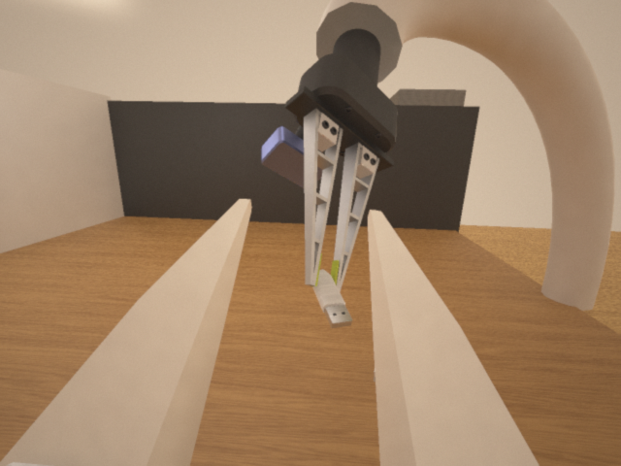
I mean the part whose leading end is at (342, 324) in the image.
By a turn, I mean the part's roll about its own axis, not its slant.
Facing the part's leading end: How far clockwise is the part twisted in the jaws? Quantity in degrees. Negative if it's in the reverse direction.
-31
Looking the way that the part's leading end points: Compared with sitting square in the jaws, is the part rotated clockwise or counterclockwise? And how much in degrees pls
31° clockwise
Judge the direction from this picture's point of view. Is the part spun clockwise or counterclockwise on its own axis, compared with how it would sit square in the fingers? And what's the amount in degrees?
31° counterclockwise
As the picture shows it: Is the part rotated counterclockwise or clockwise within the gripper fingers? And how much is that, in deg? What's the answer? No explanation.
31° counterclockwise
